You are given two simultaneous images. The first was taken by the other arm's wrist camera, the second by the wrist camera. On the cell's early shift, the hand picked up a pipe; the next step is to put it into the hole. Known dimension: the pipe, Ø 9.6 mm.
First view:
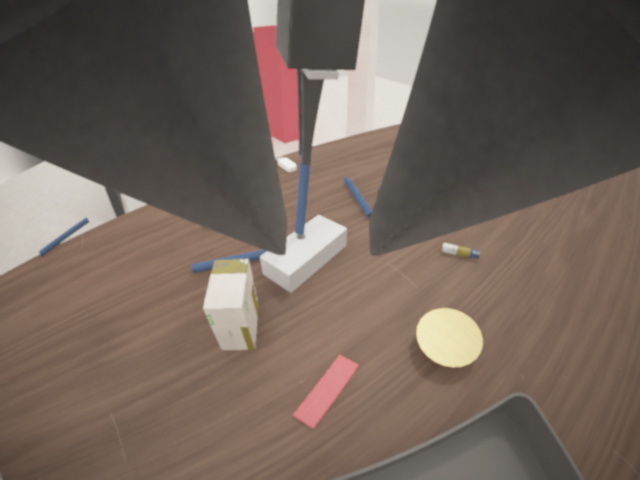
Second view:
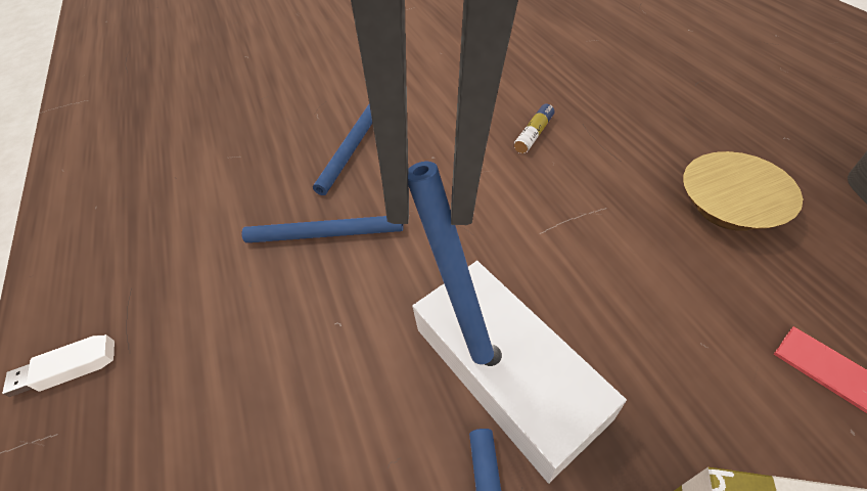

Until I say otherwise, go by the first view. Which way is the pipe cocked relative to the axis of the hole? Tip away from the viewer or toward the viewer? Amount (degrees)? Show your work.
If it were straight, the pipe would be seen about 52° from end-on
It's seen about 63° from end-on
Its rear end leans 63 - 52 = 11° away from the viewer, so its tip points toward the viewer
Final answer: 11° toward
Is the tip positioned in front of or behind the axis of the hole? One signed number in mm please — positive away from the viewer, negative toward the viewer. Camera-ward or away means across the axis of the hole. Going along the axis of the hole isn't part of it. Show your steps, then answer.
The first view: tip at (299, 232), hole at (301, 236)
The second view: tip at (482, 354), hole at (490, 354)
Let g be the gap along the axis, d the offset away from the first view's camera, and s the offset to the right in the first view
s ≈ -1.5 mm
In the first view it looks 4.3 mm out along the axis: 0.78 g + 0.63 d = 4.3
In the second view it looks -3.1 mm across the axis (right is positive): -1.0 d + 0.06 s = -3.1
Solving: g = 3.1 mm, d = 3.0 mm
Final answer: 3.0
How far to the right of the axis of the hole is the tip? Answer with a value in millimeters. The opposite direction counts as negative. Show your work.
Tip at (299, 232), hole at (301, 236)
Gap along the axis ≈ 3.1 mm
Pushed straight in, it lands at (299, 234)
Its miss has a component of 1.5 px to the left
Scale that way ≈ 0.98 px/mm
Offset = 1.5 / 0.98 = 1.5 mm
Final answer: -1.5
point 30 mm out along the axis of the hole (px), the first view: (300, 212)
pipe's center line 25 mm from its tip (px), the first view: (301, 210)
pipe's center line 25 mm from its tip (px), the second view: (469, 317)
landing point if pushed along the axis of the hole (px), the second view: (482, 357)
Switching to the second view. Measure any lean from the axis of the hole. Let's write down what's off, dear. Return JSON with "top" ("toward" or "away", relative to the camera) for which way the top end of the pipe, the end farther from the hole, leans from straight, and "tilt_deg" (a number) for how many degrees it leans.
{"top": "away", "tilt_deg": 8}
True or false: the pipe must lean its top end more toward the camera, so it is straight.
True
